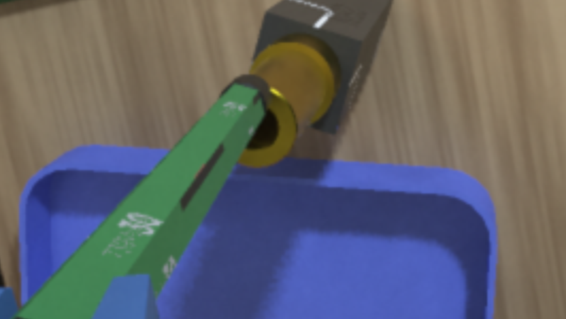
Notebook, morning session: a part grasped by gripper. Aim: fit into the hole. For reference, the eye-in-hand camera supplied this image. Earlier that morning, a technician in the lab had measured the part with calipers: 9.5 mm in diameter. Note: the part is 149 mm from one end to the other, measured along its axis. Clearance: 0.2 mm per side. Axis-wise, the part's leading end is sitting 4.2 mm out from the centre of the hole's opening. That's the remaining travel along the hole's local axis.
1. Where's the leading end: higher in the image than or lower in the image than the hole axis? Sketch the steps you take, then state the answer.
Leading end at [249, 95], hole at [254, 127]
Gap along the axis ≈ 4.2 mm
Pushed straight in, it lands at [254, 91]
Its miss has a component of 35.8 px toward the top of the picture
Scale that way ≈ 4.54 px/mm
Offset = 35.8 / 4.54 = 7.9 mm
=> Higher
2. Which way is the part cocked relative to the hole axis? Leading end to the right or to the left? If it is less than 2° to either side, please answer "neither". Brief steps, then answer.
Leading end at [249, 95]
50 mm back along its center line: [213, 143]
If it were straight, that would be at [177, 168]
The difference has a component of 35.9 px to the right
At about 6.17 px/mm, that's 35.9 / 6.17 = 5.8 mm
Its tail end leans asin(5.8 / 50) = 7° that way, so its leading end points to the left
=> Left
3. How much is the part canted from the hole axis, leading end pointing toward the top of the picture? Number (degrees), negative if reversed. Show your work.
Leading end at [249, 95]
50 mm back along its center line: [213, 143]
If it were straight, that would be at [177, 168]
The difference has a component of 24.7 px toward the top of the picture
At about 6.07 px/mm, that's 24.7 / 6.07 = 4.1 mm
Its tail end leans asin(4.1 / 50) = 5° that way, so its leading end points toward the bottom of the picture
=> -5
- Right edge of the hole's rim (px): [277, 127]
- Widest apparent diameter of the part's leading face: 36 px
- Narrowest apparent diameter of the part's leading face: 35 px
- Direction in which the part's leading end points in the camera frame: [-0.02, -0.11, 0.99]
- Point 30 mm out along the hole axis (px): [218, 169]
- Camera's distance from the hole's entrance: 21.2 cm
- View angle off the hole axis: 20°
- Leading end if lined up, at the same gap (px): [250, 132]
